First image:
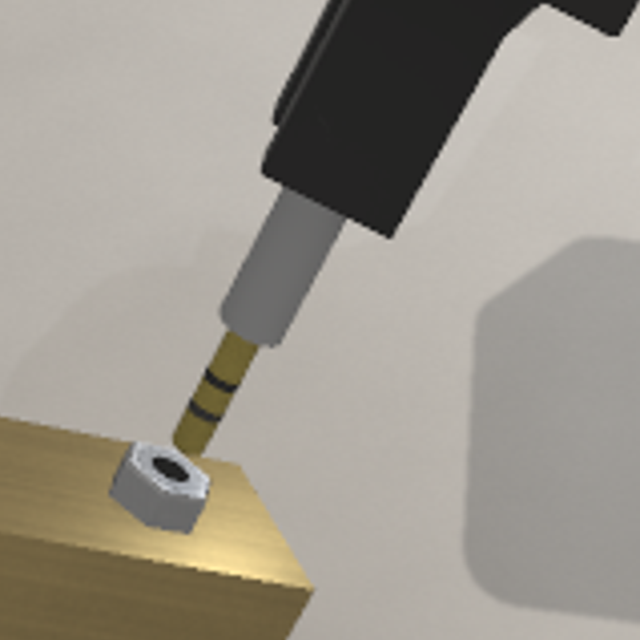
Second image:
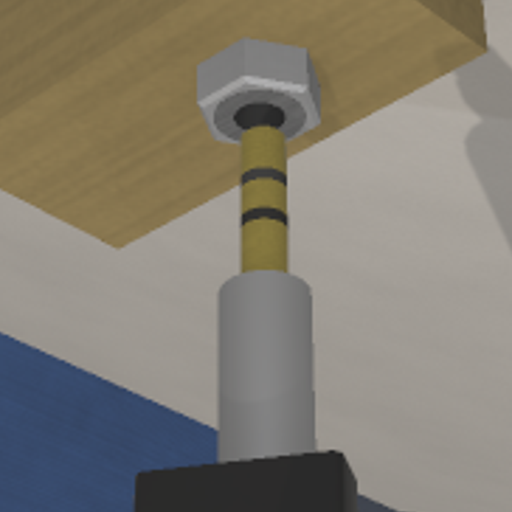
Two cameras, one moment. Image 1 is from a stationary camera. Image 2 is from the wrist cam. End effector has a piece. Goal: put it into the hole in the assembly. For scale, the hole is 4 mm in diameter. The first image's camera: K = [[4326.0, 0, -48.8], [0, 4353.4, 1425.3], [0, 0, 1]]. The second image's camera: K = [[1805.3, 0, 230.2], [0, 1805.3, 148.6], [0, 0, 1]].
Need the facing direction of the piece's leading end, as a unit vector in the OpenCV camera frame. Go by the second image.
[0.00, -0.82, 0.57]
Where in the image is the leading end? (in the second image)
(263, 134)
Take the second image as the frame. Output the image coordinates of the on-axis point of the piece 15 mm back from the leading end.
(265, 306)
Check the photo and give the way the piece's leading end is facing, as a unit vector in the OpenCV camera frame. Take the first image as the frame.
[-0.40, 0.69, 0.61]
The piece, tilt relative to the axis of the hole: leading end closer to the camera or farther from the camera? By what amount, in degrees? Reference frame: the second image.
0°
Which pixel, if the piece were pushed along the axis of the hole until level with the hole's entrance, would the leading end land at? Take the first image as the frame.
(175, 468)
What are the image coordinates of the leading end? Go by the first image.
(185, 448)
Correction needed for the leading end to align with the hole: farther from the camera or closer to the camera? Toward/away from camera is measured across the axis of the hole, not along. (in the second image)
farther
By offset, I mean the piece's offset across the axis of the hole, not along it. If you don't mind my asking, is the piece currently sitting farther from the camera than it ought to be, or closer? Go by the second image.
closer
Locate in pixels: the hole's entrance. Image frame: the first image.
(170, 469)
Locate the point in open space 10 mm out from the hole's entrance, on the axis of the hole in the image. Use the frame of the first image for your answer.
(215, 382)
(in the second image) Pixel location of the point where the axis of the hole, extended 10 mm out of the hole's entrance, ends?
(260, 226)
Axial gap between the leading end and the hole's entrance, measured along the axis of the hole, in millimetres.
2 mm
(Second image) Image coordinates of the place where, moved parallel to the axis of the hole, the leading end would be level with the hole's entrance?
(262, 110)
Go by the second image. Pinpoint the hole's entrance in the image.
(259, 117)
